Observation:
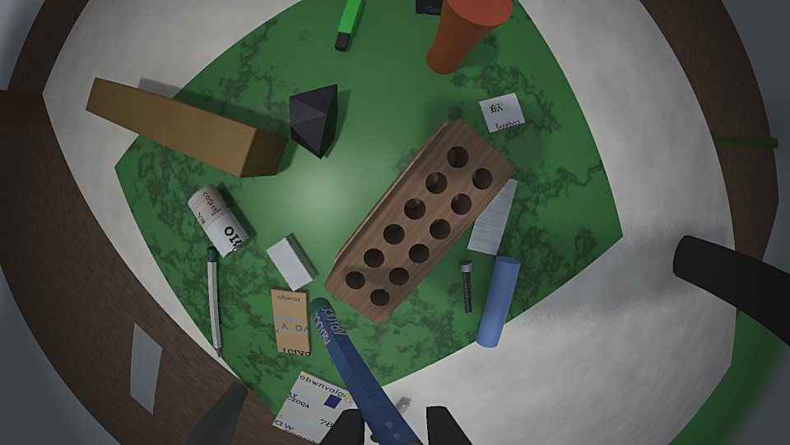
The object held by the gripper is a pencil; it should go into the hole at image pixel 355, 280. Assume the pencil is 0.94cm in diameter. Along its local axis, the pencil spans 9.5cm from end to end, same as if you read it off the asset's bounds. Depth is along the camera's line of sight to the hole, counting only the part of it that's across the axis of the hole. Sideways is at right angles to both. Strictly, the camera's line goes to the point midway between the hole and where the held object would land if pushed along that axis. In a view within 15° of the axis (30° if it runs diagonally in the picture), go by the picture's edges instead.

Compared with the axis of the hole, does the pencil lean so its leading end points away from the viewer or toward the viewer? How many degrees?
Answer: away, 12°

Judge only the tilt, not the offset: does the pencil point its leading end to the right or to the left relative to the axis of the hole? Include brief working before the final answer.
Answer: Leading end at (319, 306)
50 mm back along its center line: (363, 387)
If it were straight, that would be at (278, 394)
The difference has a component of 78.2 px to the right
At about 3.66 px/mm, that's 78.2 / 3.66 = 21.4 mm
Its rear end leans asin(21.4 / 50) = 25° that way, so its leading end points to the left
=> left

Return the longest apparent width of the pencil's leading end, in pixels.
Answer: 17 px

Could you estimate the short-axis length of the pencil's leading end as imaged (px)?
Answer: 15 px

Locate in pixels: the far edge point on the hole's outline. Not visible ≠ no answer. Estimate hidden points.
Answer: (352, 288)

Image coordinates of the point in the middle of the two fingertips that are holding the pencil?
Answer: (394, 412)

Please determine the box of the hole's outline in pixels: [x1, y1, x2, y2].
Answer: [345, 271, 365, 289]

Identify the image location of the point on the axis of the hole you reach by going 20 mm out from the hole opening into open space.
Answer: (349, 299)

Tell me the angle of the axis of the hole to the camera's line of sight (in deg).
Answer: 27°

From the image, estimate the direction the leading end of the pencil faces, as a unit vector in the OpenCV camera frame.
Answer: [-0.46, -0.21, 0.86]

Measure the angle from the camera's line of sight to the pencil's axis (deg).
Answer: 31°

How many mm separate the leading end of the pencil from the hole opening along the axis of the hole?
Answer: 33.7 mm

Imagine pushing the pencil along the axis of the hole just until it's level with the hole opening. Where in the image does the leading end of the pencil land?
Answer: (334, 273)
